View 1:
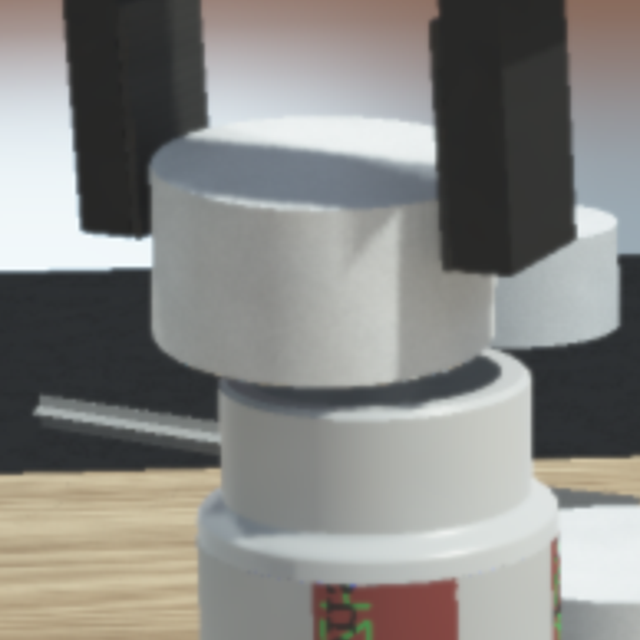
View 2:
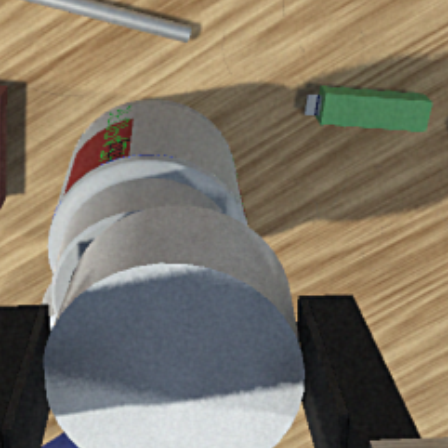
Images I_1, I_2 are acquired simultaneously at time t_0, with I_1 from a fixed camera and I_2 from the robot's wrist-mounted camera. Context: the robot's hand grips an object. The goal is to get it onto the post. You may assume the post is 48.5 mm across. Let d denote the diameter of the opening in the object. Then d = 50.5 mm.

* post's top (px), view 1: [374, 373]
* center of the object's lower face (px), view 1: [323, 329]
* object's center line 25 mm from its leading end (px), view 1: [324, 175]
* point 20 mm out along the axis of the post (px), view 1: [371, 246]
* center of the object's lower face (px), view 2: [180, 305]
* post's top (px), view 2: [148, 297]
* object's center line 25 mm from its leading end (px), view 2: [174, 372]
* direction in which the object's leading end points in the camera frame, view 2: [0.02, -0.31, 0.95]
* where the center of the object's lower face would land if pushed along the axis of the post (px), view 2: [179, 290]
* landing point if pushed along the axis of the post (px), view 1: [324, 370]

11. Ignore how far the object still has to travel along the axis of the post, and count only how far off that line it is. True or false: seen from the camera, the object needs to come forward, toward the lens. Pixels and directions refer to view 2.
False

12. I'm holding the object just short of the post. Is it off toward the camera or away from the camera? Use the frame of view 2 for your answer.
It's off toward the camera.

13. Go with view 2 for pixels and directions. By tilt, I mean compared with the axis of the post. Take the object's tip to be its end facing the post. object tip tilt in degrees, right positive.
4

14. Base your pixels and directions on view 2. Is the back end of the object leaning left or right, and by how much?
Left, 4°

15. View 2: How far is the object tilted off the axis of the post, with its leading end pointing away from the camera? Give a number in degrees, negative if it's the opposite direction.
4

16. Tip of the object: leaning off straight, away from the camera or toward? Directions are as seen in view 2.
Away

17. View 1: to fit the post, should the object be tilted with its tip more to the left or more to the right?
right

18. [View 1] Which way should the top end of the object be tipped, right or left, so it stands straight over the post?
It should be tipped left.
